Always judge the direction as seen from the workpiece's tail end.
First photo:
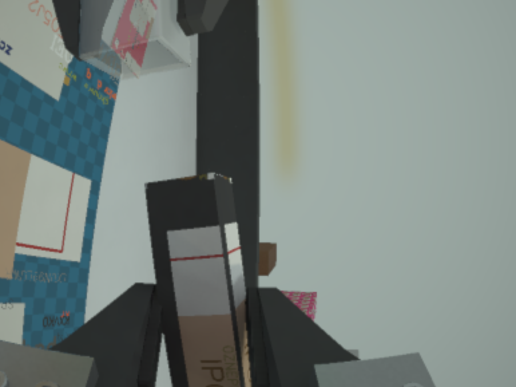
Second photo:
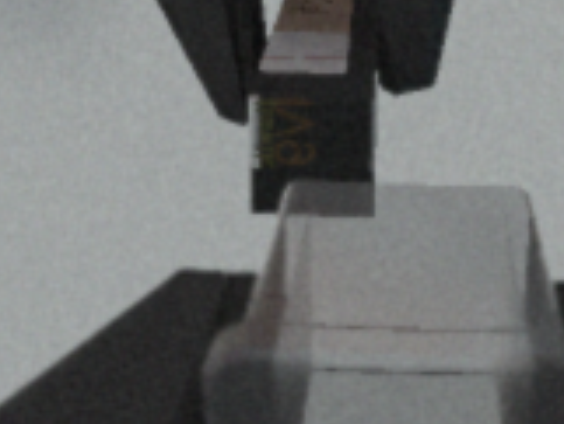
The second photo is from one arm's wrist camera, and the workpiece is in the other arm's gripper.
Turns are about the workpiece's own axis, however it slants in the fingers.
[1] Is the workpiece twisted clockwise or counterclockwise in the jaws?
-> Counterclockwise
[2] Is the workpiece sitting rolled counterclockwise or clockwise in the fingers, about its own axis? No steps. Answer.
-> Counterclockwise
